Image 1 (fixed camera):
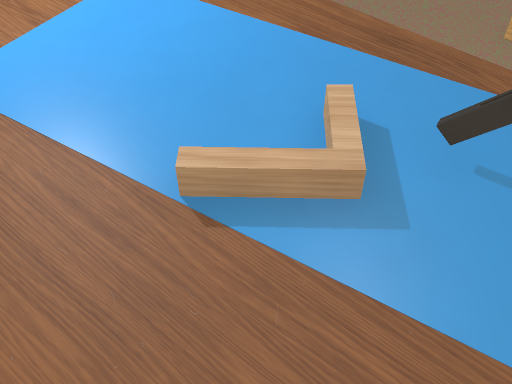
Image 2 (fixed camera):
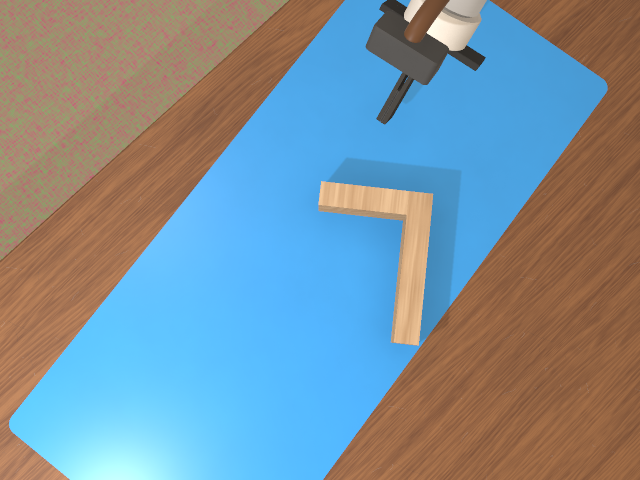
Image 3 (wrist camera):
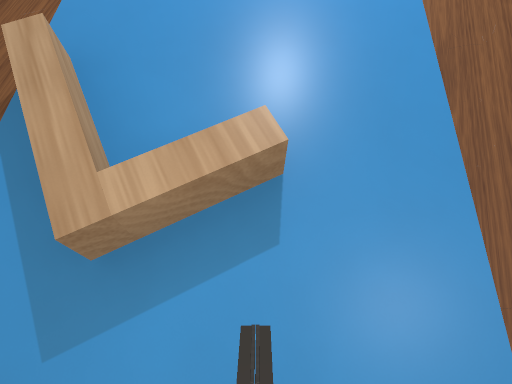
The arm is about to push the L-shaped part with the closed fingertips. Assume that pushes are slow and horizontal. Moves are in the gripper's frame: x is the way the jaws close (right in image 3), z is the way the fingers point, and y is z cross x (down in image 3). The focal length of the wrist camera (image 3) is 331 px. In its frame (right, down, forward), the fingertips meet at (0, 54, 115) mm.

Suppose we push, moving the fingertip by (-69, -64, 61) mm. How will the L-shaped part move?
It slides along with almost no turn.

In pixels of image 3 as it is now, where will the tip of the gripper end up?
(109, 135)

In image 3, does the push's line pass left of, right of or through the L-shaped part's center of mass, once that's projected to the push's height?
Through it

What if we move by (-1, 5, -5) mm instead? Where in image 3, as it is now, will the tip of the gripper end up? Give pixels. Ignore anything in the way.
(252, 370)

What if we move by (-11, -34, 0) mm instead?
(222, 260)

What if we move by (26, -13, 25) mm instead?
(320, 275)
